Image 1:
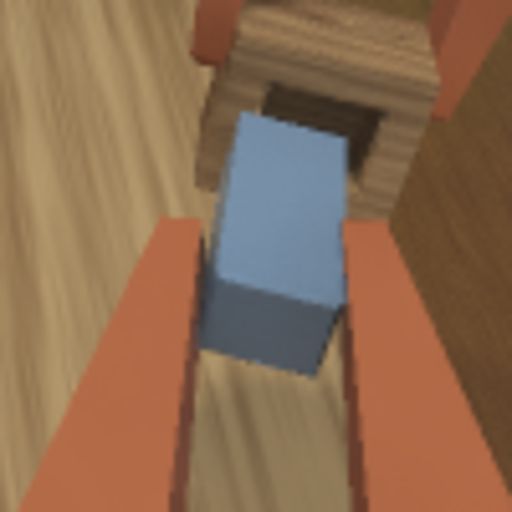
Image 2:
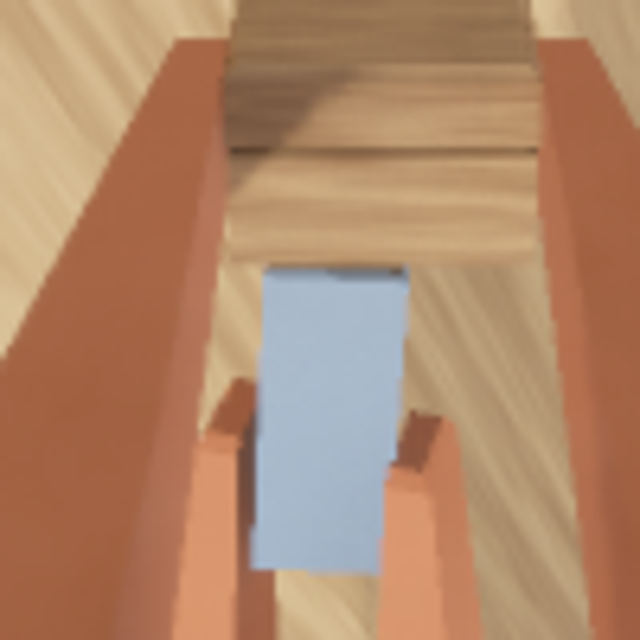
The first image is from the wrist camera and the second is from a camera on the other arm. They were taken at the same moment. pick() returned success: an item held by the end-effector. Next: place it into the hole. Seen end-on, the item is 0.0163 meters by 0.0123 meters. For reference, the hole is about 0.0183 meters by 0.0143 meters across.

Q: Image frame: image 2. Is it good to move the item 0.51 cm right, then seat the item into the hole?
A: No. Tilt the item's back end 3° right, pivoting on its leading end. Then make that move, and slide it straight in.
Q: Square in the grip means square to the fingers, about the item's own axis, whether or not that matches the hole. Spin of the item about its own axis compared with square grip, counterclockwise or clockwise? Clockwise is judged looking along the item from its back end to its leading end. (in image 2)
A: Clockwise
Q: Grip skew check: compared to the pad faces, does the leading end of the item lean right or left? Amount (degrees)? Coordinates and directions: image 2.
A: 3° right
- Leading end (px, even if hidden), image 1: (282, 156)
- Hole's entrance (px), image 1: (314, 138)
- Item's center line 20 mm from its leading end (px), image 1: (276, 224)
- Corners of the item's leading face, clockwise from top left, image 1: (244, 113), (340, 139), (319, 198), (226, 173)
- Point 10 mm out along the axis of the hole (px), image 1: (315, 171)
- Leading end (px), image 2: (338, 242)
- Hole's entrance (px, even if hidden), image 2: (382, 188)
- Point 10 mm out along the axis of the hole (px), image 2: (382, 260)
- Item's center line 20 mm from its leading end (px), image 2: (330, 381)
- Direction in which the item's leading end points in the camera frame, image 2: [0.06, -0.91, -0.41]
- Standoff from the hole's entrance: 0.75 cm
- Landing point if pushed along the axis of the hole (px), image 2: (337, 188)
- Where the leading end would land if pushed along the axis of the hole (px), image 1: (282, 131)
